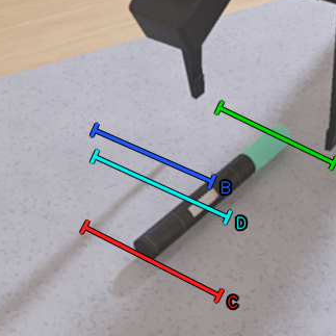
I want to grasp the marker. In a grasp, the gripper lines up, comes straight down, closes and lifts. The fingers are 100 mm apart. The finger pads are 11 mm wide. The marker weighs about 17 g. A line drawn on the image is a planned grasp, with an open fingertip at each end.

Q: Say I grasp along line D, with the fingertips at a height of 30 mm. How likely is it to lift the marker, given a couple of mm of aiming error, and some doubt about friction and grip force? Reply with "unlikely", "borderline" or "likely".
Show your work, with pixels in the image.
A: Open fingertips: (94, 156) and (227, 217)
Way in: clear.
Between the pads: nothing. They close 14 mm short of it.
Answer: unlikely
